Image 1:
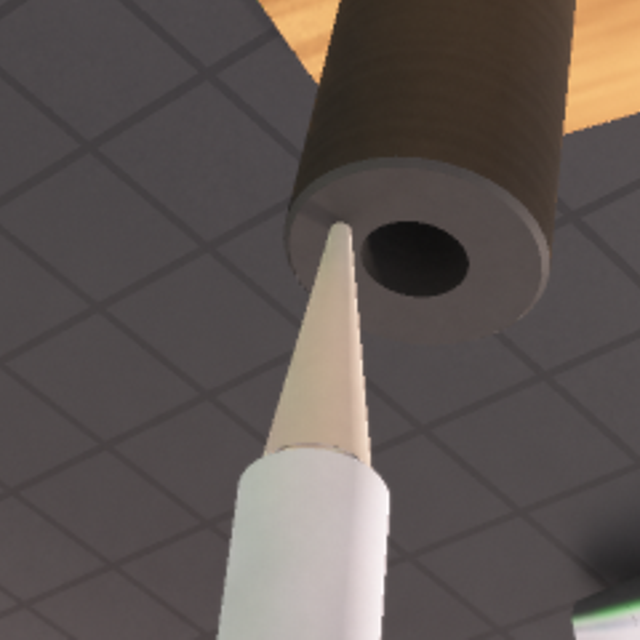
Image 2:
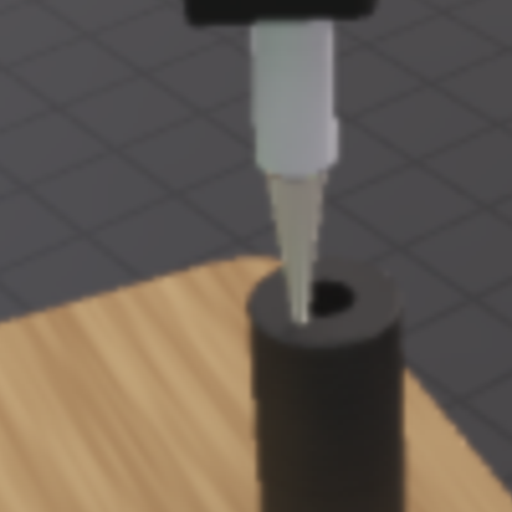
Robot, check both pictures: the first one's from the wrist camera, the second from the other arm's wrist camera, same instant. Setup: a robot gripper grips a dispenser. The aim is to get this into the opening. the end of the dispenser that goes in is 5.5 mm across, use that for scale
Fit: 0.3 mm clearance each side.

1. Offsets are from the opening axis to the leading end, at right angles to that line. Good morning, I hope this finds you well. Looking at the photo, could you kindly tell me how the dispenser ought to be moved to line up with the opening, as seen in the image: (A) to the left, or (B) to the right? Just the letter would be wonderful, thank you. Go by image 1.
B

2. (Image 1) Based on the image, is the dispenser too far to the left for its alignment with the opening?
Yes

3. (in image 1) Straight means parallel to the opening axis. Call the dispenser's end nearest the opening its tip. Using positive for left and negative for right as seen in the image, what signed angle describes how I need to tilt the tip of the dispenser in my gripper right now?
-4.7°

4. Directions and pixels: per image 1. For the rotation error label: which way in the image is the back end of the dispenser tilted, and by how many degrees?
Right, 4.7°

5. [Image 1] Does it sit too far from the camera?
No.

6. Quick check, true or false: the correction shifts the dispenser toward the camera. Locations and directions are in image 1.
False

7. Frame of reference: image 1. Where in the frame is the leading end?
(340, 229)

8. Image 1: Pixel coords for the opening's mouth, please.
(414, 259)

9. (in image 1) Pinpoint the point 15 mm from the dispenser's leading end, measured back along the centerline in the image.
(317, 456)

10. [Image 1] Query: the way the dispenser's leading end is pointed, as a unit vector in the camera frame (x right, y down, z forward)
[0.08, -0.64, 0.76]

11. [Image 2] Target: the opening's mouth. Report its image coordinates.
(324, 298)

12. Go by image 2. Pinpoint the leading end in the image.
(300, 321)

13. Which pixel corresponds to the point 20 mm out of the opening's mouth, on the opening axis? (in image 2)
(315, 118)

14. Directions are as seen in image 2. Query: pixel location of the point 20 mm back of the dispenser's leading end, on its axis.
(294, 130)

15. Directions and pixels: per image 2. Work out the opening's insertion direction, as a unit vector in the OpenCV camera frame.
[0.05, 0.88, 0.47]

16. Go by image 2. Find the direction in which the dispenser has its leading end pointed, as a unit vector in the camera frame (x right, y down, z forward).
[0.03, 0.92, 0.39]

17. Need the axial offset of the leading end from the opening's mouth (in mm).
0.2

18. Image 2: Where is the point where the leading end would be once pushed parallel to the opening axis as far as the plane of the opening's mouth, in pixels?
(300, 322)

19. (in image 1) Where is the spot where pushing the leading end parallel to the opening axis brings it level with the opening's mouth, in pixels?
(341, 227)
